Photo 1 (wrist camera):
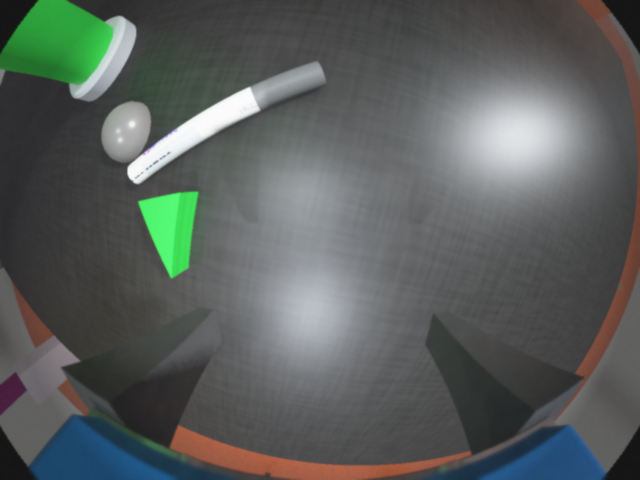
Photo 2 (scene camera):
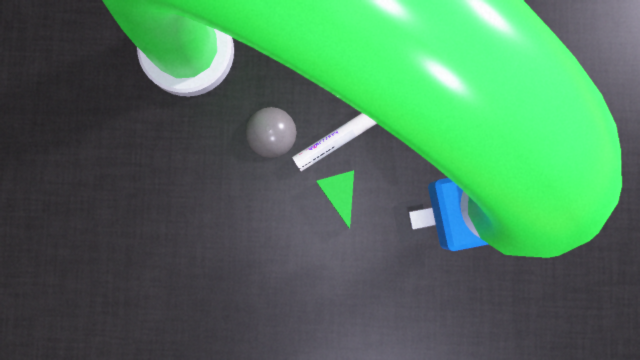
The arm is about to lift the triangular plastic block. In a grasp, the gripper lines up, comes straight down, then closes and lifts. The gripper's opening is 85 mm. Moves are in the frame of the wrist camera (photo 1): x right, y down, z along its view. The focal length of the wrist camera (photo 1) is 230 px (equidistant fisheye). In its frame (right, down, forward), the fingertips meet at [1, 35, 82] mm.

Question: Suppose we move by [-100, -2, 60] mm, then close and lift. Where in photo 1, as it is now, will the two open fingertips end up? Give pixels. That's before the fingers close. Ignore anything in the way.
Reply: [142, 281] and [234, 291]

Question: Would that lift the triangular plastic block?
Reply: No
